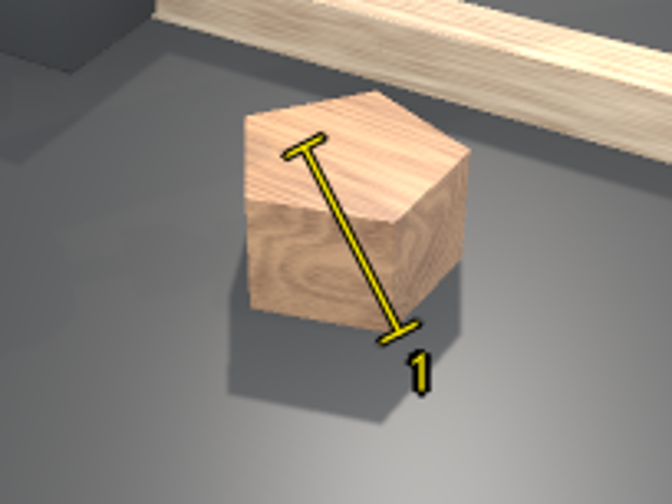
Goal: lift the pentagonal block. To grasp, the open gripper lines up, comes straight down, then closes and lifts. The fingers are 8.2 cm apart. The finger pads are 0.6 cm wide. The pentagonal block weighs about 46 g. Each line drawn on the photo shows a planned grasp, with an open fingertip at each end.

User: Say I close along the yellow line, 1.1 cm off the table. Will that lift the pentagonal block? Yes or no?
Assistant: Yes
